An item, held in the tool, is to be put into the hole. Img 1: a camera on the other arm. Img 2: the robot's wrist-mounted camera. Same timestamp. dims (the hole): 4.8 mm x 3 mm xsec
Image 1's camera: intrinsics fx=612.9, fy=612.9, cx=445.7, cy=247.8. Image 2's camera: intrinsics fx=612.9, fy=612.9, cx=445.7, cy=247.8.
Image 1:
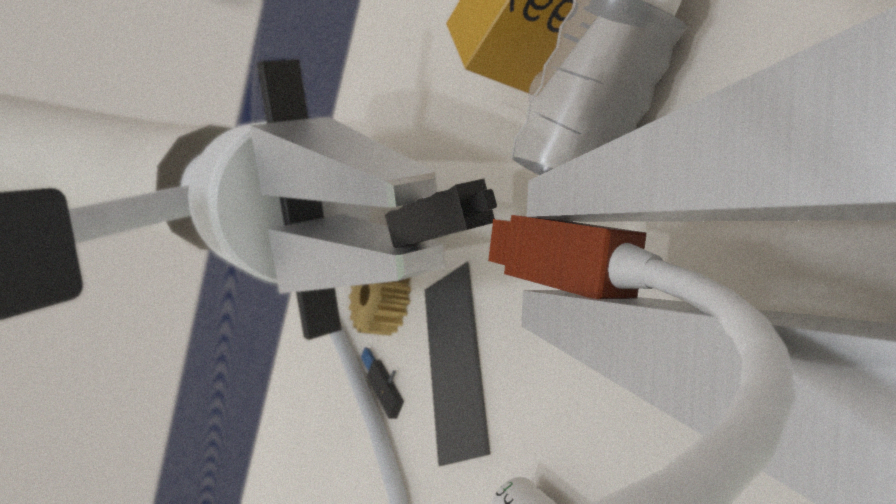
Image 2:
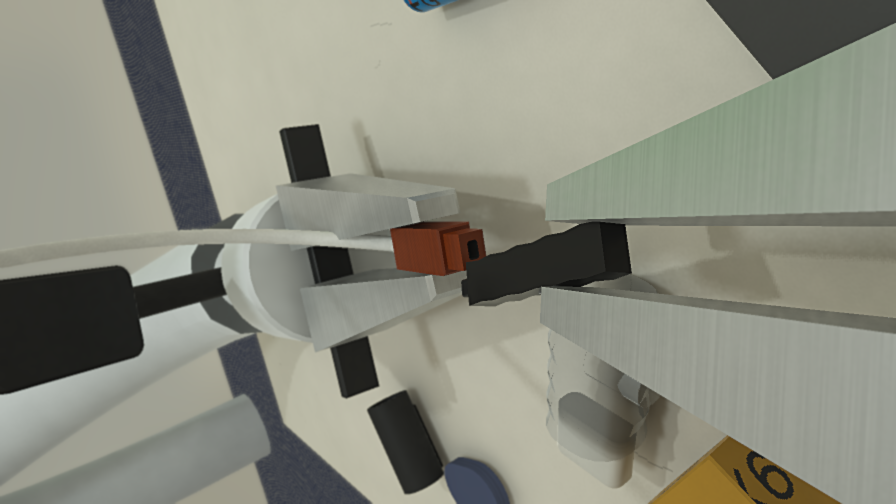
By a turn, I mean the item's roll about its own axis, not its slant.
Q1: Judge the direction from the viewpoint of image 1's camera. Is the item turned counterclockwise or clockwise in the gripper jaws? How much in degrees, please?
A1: 1° counterclockwise
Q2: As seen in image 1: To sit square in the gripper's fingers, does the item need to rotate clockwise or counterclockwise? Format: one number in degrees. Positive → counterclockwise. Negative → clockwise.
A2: -1
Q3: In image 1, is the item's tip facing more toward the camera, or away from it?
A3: toward
